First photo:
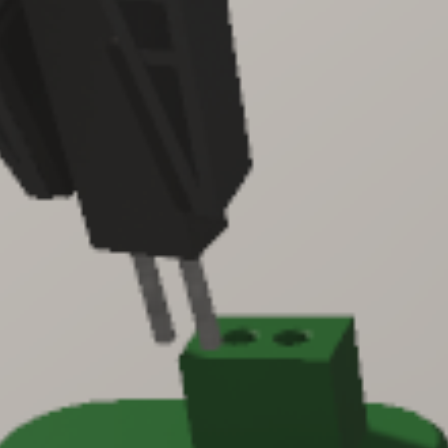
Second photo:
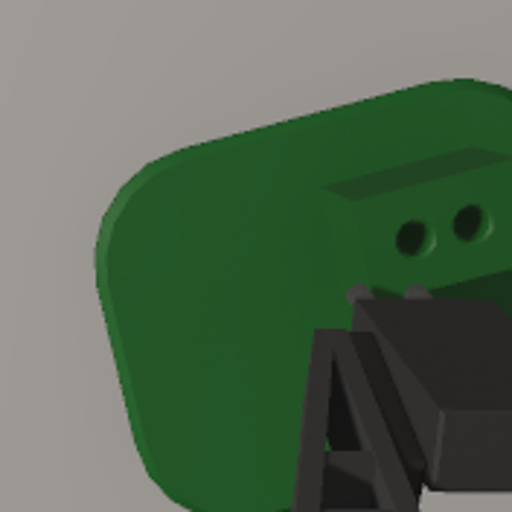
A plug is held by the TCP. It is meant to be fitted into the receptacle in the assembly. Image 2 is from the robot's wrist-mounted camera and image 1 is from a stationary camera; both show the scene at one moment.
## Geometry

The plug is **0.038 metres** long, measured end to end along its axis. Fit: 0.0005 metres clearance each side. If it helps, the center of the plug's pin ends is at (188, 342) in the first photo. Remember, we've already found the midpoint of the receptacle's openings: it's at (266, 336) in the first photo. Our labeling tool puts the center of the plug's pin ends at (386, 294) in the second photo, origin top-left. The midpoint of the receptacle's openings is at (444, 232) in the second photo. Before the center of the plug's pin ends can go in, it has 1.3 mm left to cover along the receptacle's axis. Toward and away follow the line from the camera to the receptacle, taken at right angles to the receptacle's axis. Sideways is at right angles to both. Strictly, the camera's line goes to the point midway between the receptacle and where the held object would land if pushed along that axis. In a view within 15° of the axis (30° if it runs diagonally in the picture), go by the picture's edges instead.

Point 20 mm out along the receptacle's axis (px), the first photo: (236, 136)
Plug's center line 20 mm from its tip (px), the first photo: (137, 151)
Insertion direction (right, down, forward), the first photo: [0.06, 0.84, 0.54]
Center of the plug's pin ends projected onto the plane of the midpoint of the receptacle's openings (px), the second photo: (382, 292)
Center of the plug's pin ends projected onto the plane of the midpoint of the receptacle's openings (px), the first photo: (190, 354)
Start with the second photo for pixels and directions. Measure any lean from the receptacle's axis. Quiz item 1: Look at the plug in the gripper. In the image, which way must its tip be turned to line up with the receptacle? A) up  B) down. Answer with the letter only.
B
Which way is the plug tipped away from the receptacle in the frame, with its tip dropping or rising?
rising
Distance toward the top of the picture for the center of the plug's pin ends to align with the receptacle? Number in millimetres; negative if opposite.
7.0
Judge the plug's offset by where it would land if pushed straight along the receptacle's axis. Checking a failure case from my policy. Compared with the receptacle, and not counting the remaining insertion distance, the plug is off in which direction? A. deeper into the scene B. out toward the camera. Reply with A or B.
B
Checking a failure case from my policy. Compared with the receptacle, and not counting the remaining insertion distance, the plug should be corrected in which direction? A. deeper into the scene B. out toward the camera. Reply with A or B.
A
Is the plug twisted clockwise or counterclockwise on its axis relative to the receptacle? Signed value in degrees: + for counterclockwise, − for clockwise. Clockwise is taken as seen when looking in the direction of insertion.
-15
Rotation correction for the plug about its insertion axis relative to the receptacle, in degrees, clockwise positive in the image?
-15
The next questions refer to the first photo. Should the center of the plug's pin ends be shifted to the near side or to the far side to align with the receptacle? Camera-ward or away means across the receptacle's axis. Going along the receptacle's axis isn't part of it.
Far side
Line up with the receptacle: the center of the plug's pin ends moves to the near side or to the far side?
Far side
